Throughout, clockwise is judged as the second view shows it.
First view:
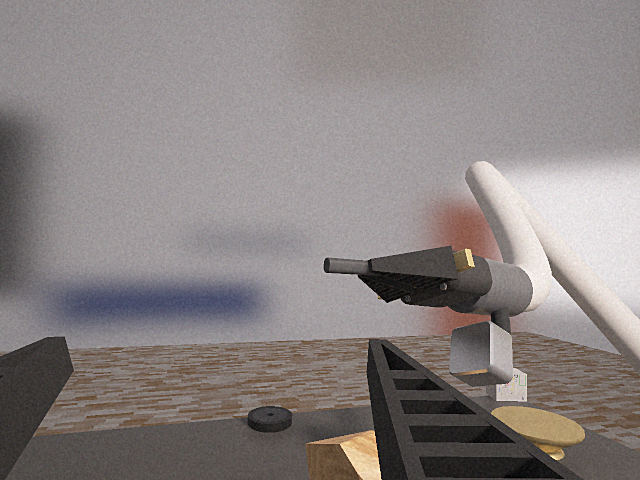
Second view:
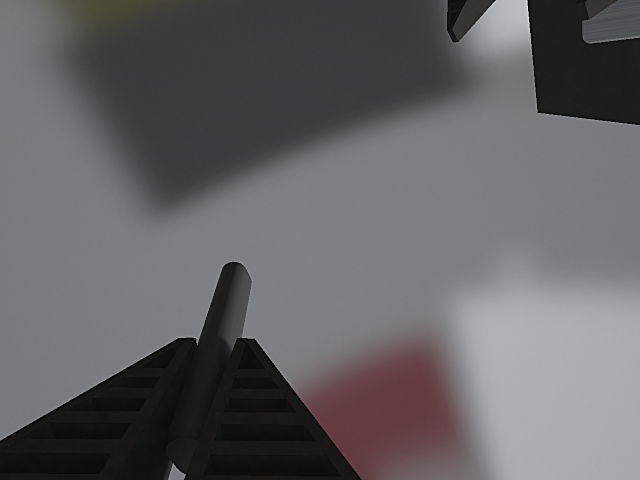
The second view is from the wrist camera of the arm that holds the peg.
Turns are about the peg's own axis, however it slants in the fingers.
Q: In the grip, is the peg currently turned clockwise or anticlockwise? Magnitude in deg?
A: 21 degrees anticlockwise

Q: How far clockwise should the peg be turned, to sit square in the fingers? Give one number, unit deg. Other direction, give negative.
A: 21
